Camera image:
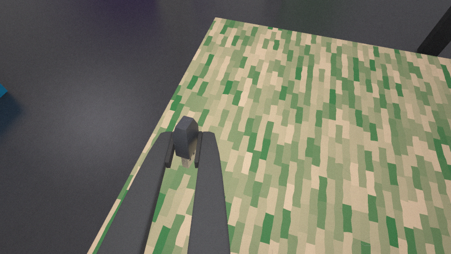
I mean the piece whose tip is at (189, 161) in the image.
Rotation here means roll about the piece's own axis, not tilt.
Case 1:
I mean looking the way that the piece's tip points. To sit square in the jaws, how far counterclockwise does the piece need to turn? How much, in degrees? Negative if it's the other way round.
20
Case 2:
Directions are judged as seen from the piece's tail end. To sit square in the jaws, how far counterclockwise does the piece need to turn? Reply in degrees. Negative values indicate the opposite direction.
20
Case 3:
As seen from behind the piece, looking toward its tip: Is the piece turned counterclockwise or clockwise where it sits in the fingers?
clockwise
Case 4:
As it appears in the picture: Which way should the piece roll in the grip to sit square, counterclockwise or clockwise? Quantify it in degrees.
20° counterclockwise
